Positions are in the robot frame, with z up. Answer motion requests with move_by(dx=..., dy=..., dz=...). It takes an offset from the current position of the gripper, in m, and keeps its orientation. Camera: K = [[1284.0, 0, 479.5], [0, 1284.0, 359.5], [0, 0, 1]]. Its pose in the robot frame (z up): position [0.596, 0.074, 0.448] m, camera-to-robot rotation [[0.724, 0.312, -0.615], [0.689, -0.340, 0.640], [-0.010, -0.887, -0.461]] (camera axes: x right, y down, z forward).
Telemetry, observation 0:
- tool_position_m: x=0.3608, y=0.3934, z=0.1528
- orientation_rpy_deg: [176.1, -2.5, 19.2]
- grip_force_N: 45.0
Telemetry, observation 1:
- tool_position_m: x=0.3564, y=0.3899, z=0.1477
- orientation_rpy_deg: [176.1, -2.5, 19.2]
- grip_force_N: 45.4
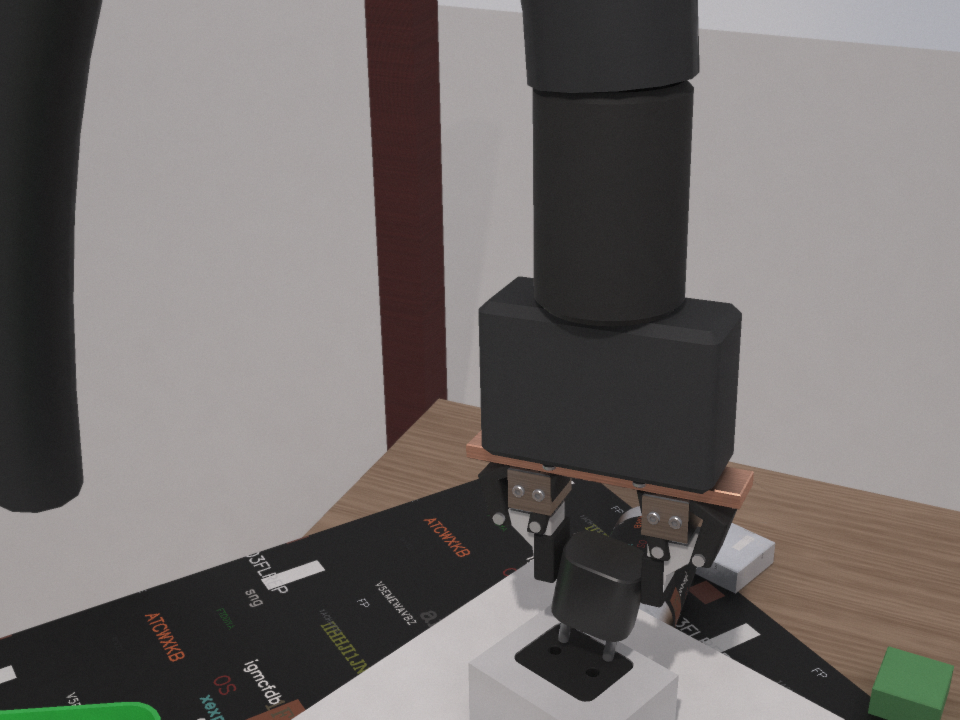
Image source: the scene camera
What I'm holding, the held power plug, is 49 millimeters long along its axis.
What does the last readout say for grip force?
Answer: 45.4 N
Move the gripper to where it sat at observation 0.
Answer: move_by(dx=0.0044, dy=0.0035, dz=0.0051)
